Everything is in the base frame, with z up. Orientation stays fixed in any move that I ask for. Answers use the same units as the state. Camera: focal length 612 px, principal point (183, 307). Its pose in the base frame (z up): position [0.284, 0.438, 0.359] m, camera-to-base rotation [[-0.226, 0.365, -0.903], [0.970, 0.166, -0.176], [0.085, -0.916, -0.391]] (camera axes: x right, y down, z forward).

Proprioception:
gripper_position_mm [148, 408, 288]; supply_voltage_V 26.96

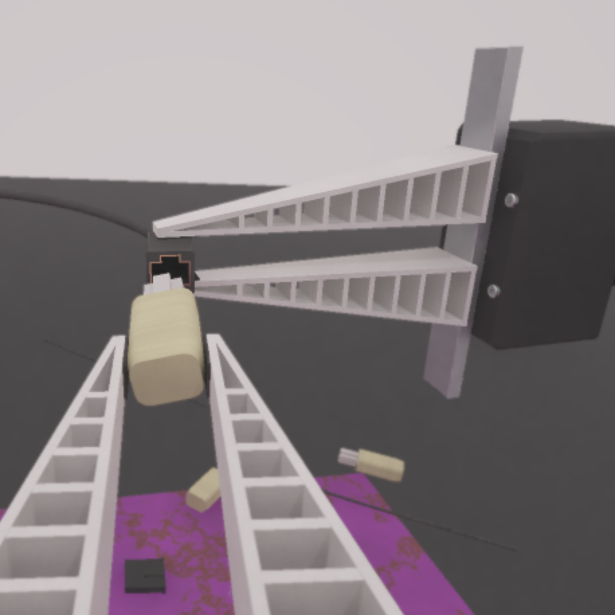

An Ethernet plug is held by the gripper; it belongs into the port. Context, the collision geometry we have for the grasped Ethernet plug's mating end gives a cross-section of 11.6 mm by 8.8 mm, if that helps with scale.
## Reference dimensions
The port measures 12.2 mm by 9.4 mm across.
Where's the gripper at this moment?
[148, 408, 288]

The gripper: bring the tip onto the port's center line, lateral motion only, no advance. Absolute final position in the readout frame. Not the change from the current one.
[148, 410, 291]
